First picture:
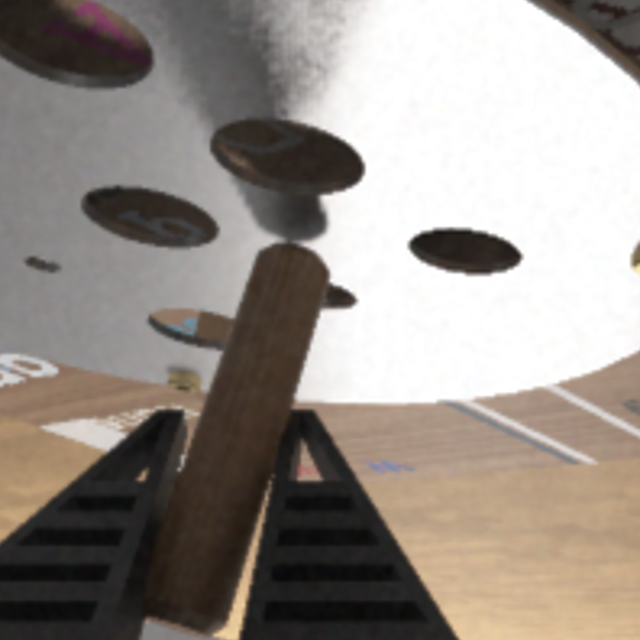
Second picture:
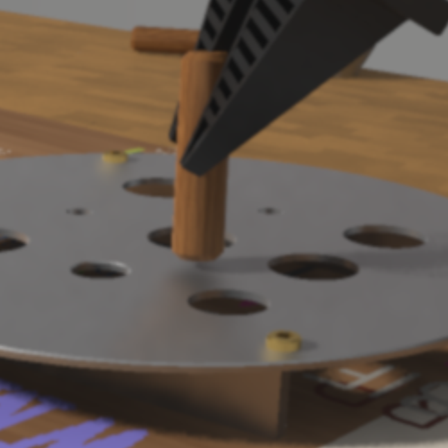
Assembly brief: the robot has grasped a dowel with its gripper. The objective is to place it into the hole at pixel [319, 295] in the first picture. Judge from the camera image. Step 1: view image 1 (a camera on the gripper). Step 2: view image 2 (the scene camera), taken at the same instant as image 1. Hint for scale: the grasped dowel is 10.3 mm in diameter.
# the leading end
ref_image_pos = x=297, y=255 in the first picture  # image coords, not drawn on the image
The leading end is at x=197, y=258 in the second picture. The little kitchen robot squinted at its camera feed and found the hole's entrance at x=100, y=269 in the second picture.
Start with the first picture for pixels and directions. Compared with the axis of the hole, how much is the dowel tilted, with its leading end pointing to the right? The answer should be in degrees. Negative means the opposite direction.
+7
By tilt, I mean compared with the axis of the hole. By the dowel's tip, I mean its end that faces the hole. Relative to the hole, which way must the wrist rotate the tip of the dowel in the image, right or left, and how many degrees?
Left, 7 degrees
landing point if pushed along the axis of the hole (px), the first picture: x=300, y=241
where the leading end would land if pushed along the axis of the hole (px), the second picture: x=197, y=266
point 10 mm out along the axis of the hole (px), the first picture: x=306, y=368
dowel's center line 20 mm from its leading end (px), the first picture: x=244, y=417
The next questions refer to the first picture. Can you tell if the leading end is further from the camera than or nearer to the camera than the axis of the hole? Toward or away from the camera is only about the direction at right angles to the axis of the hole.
nearer
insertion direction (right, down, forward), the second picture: [-0.09, 0.99, 0.13]
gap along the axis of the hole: 1.8 mm
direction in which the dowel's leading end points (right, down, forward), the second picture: [-0.05, 1.00, 0.02]
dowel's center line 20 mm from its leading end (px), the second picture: x=202, y=157
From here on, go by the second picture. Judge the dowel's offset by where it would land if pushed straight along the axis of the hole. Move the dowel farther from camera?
No
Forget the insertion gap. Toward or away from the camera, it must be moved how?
Toward the camera
